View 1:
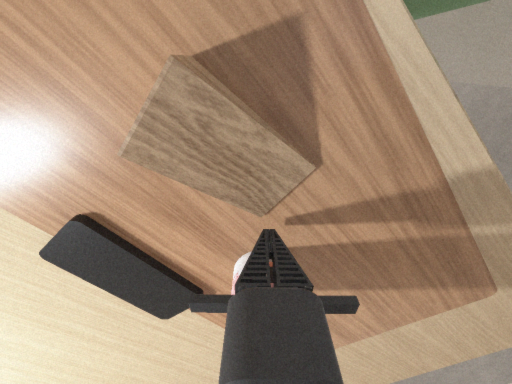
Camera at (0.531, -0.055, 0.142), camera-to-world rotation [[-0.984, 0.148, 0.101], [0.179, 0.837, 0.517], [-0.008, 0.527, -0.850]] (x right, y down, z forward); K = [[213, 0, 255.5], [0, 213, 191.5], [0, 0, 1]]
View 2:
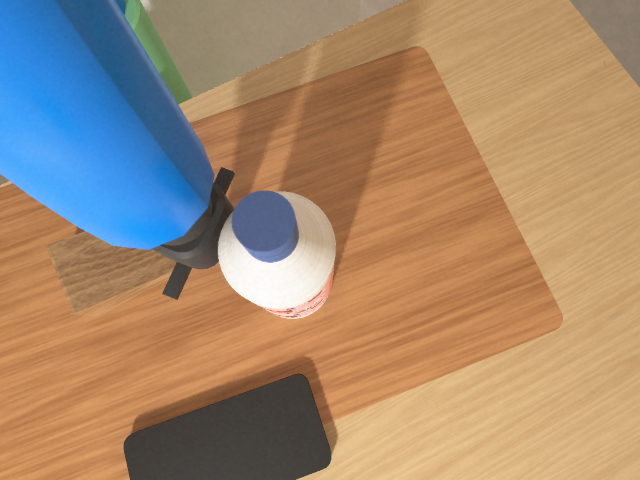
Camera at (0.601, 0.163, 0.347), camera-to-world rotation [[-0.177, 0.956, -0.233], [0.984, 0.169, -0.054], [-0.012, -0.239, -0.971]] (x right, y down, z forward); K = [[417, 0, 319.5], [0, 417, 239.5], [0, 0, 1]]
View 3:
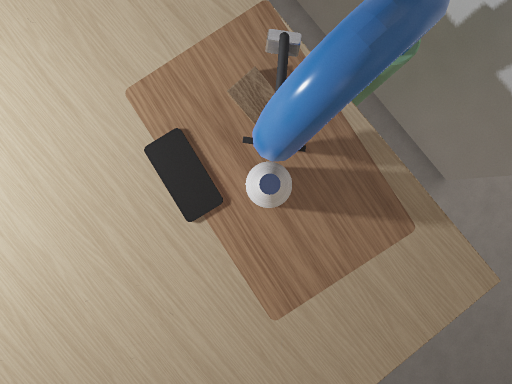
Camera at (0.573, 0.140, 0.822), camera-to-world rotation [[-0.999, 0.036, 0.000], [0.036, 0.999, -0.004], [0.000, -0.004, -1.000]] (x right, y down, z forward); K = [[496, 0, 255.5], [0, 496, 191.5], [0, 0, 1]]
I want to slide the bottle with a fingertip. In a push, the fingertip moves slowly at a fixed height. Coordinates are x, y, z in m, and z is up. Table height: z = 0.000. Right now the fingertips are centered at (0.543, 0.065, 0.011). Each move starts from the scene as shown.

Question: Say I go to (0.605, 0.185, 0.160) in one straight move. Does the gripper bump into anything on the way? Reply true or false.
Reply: true

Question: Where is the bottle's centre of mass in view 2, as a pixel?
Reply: (285, 263)

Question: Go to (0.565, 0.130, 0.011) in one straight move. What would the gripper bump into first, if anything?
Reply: The bottle

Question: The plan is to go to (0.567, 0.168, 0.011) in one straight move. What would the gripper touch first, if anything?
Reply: The bottle
